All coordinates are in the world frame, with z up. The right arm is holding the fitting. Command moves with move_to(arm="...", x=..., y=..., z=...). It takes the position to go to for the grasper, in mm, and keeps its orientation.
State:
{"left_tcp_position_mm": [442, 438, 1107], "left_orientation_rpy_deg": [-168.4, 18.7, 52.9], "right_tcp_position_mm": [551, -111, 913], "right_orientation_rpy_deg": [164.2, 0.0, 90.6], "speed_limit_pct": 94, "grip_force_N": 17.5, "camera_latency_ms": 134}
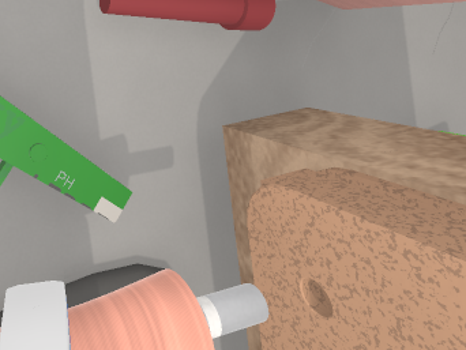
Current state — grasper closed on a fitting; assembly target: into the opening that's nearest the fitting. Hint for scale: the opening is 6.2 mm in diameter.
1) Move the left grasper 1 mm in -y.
move_to(arm="left", x=442, y=437, z=1107)
